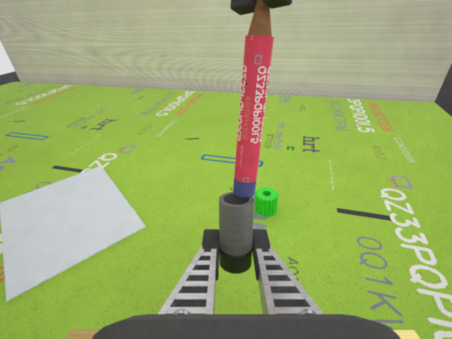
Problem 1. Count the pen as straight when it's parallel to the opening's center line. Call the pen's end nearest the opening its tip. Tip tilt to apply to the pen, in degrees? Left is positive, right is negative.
-4°

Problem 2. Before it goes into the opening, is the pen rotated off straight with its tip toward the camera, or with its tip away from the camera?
It's rotated with its tip away from the camera.

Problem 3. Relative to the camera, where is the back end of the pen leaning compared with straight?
Toward the camera

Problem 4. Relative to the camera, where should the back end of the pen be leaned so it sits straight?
Away from the camera

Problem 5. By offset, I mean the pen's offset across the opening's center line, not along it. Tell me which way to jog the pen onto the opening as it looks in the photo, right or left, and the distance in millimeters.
Left, 3.5 millimeters

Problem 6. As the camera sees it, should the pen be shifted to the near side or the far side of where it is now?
the near side

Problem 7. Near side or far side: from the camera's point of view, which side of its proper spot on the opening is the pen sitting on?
Far side
